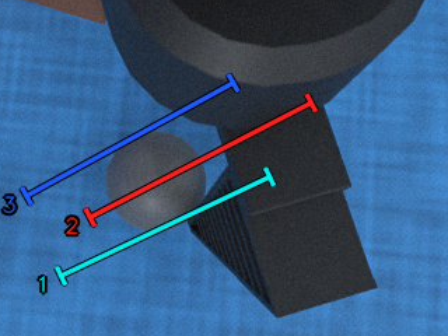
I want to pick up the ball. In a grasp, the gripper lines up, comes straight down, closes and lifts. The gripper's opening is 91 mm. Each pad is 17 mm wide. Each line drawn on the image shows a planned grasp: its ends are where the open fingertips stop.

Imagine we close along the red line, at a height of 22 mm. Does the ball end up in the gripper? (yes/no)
yes
